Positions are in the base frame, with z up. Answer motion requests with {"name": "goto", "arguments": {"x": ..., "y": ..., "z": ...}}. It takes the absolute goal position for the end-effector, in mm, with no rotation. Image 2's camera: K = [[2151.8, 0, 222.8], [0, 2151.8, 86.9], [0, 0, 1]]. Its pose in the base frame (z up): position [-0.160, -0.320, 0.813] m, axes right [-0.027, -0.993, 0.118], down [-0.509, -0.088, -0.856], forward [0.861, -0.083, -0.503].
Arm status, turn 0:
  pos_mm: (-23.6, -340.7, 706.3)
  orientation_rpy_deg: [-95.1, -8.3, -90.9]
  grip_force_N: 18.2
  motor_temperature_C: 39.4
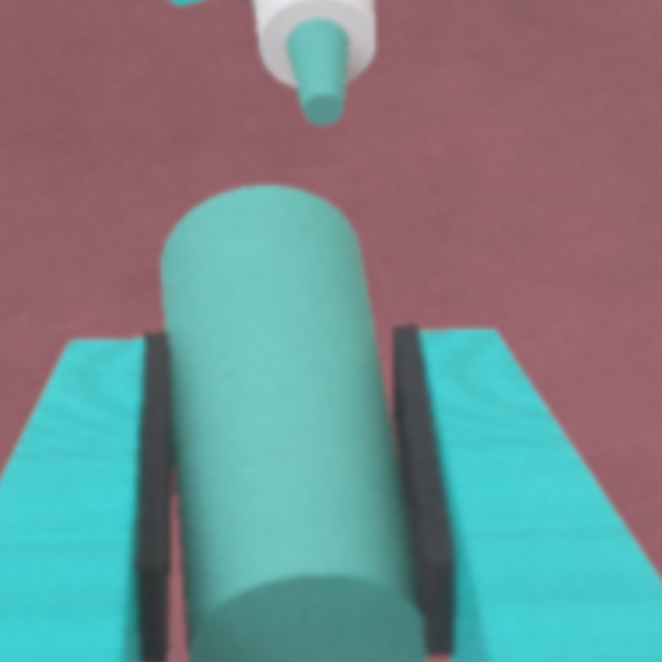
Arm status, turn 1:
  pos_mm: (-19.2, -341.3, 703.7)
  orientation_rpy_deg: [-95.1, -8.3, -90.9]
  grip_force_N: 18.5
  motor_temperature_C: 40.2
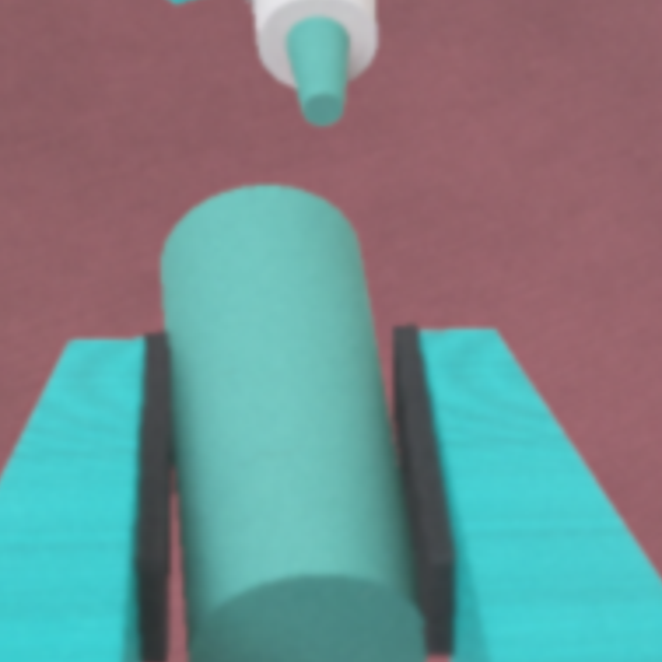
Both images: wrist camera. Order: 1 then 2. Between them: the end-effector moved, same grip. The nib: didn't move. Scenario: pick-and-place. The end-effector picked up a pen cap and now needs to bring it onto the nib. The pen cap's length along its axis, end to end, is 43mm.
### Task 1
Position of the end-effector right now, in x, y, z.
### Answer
(-19.2, -341.3, 703.7)
